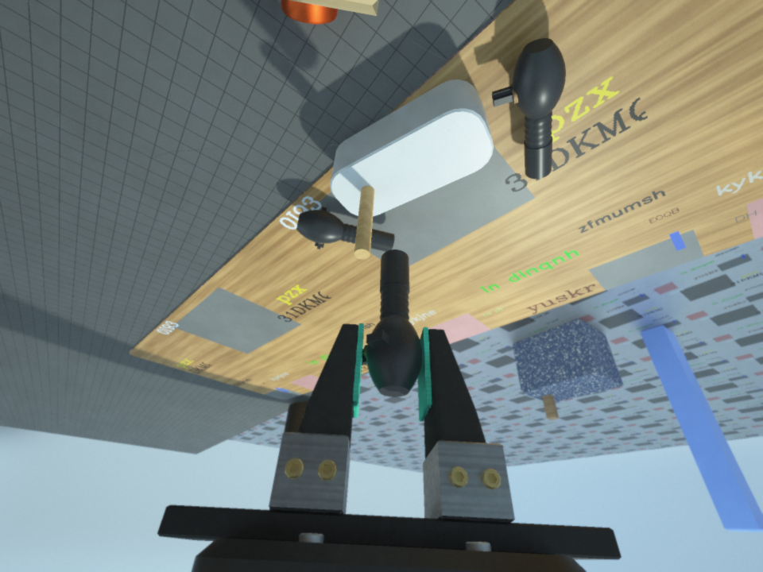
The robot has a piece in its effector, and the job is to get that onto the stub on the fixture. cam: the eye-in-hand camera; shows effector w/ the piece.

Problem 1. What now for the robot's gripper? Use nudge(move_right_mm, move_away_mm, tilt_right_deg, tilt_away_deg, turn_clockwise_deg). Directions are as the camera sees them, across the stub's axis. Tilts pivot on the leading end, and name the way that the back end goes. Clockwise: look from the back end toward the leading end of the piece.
nudge(-13.5, -1.2, 0, 3, 0)
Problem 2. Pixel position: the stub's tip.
(362, 254)
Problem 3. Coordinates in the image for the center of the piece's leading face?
(394, 258)
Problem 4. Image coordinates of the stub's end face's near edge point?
(362, 249)
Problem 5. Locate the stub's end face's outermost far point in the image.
(362, 259)
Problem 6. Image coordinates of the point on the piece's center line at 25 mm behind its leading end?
(394, 309)
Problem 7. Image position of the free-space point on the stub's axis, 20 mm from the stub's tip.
(358, 295)
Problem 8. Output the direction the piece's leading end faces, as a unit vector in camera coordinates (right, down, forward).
[0.03, -0.79, 0.62]
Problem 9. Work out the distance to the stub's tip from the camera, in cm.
14.6 cm
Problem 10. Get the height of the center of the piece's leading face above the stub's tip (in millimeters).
0.3 mm
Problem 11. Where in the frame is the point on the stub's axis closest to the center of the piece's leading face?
(362, 255)
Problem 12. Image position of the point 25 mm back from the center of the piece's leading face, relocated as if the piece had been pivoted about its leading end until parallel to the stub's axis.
(393, 310)
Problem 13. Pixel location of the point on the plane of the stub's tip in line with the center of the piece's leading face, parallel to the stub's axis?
(394, 257)
